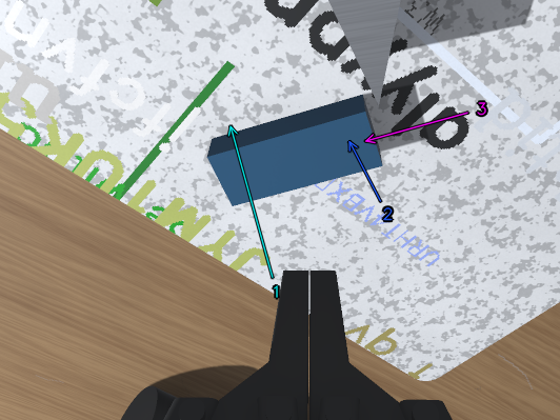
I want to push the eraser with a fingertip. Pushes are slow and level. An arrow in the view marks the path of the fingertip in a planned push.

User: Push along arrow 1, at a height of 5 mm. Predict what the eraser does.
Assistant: It slides, and turns clockwise by about 55° (seen from above).
